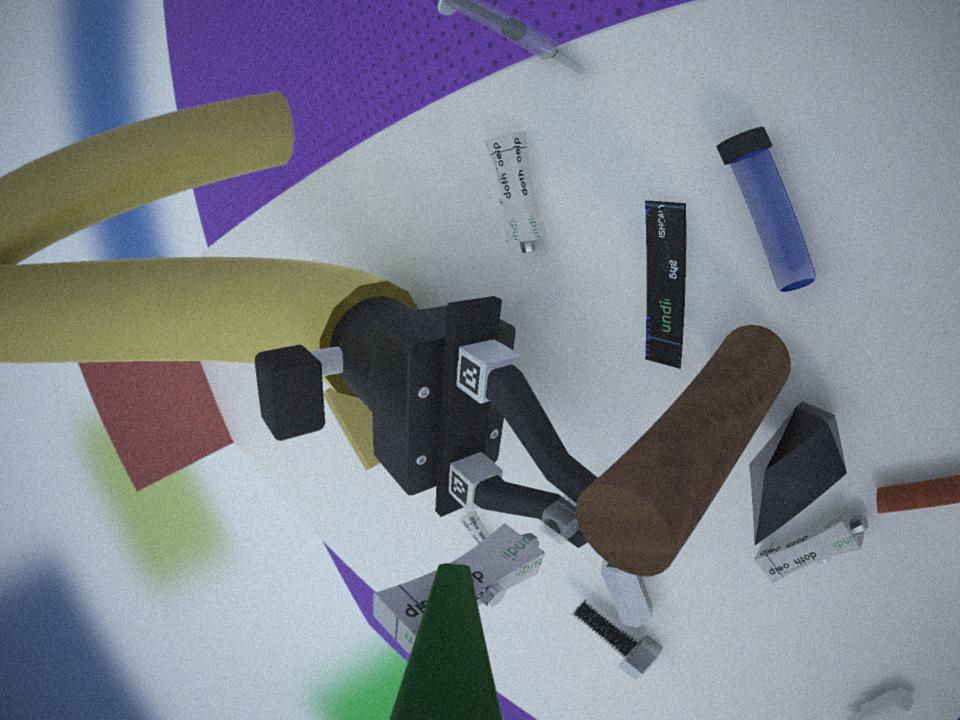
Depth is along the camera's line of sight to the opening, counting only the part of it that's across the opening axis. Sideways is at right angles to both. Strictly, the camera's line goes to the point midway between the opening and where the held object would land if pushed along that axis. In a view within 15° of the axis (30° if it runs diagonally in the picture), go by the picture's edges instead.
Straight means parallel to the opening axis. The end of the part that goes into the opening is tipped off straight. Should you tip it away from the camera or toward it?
toward

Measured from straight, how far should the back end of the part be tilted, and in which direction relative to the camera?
5°, away from the camera

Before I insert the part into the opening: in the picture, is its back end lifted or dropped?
Lifted

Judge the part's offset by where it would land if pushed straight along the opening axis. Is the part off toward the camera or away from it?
toward
